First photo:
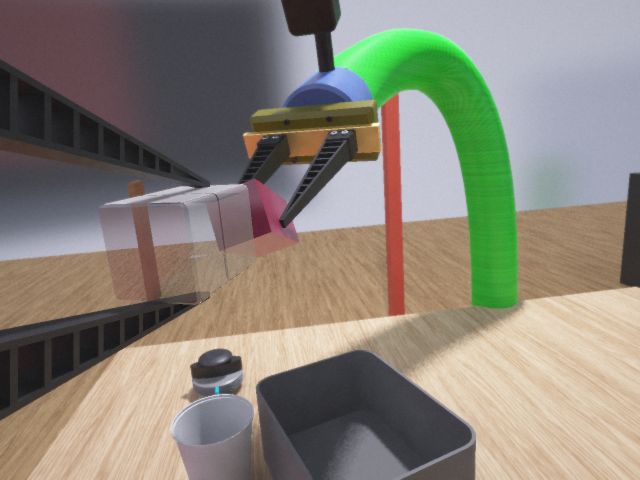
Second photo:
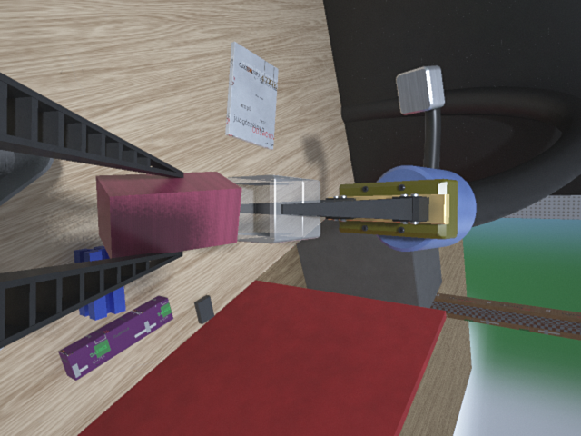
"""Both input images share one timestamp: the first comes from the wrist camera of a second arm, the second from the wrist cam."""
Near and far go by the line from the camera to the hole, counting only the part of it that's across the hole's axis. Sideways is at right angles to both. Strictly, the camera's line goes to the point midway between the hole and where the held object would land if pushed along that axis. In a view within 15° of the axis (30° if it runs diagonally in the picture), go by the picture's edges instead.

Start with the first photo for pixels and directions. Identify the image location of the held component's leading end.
(237, 214)
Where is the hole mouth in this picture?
(215, 225)
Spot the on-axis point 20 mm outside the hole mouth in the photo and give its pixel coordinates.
(236, 216)
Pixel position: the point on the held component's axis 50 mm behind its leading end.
(268, 227)
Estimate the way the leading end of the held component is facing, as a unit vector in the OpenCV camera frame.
[-0.19, -0.10, -0.98]
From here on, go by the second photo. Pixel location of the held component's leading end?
(226, 206)
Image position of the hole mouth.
(248, 209)
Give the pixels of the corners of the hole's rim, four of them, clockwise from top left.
(229, 183), (269, 181), (269, 236), (229, 234)
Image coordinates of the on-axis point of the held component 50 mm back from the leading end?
(120, 215)
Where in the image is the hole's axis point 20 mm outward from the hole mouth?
(222, 209)
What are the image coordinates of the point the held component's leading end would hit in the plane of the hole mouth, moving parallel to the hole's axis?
(250, 206)
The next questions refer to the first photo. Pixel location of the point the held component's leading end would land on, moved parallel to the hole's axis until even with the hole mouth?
(218, 222)
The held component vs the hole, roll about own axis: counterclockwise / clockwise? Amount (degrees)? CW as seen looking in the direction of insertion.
Clockwise, 19°
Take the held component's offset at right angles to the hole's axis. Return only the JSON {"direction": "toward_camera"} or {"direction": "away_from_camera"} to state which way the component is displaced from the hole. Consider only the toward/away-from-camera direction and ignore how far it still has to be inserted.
{"direction": "toward_camera"}
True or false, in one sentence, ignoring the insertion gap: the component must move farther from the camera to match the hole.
True, it must move farther from the camera.
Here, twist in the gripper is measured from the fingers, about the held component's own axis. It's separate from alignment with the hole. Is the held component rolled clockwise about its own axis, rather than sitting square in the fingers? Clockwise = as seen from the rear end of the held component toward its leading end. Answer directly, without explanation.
Yes
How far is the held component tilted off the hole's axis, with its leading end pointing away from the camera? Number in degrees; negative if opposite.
-12
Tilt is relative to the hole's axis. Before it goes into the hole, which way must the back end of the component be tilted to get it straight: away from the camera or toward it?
The back end must be tilted 12° toward the camera.
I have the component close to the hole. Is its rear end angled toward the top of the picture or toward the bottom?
Bottom
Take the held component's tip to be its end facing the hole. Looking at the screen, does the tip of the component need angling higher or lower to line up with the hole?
Lower
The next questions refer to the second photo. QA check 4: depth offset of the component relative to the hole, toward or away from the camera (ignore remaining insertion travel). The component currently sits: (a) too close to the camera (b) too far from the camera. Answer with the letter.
a
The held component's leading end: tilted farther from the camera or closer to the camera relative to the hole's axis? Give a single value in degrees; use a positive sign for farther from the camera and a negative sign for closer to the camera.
-20
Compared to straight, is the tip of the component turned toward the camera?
Yes
